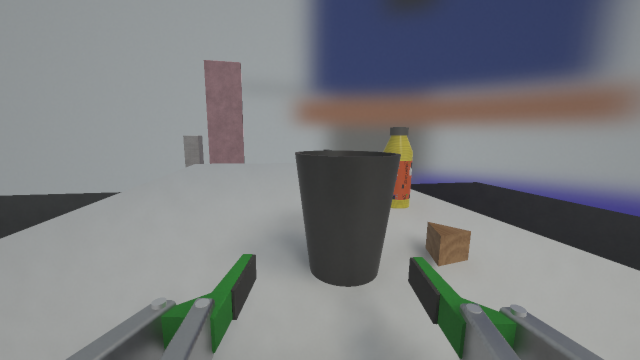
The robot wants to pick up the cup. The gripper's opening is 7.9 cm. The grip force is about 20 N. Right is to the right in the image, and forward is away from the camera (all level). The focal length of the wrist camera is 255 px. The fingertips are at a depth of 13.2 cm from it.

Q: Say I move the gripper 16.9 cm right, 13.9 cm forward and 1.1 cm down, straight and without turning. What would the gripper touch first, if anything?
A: The cup

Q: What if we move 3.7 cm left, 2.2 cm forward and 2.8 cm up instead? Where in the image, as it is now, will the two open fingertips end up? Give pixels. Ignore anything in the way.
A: (201, 202) and (336, 205)

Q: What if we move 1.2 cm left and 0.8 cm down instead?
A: (234, 280) and (385, 283)

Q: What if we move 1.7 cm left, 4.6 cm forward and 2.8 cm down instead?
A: (249, 270) and (359, 272)

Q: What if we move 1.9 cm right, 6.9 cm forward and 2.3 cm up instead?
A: (302, 195) and (405, 196)
